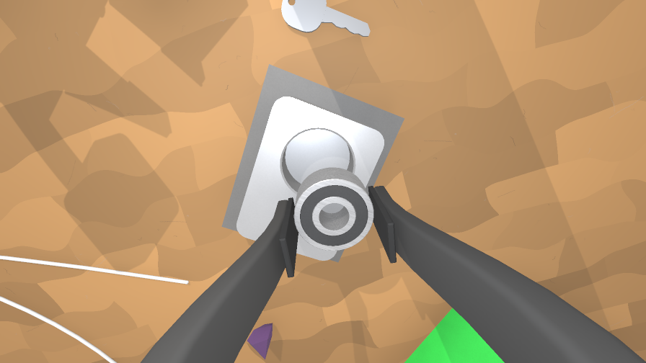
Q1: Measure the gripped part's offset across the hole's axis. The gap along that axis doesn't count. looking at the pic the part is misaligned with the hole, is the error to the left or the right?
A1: to the right
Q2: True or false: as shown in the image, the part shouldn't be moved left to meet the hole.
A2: False
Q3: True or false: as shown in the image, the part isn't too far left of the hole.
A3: True
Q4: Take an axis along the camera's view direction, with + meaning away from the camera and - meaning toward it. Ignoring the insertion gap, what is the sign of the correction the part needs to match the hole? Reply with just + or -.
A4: -
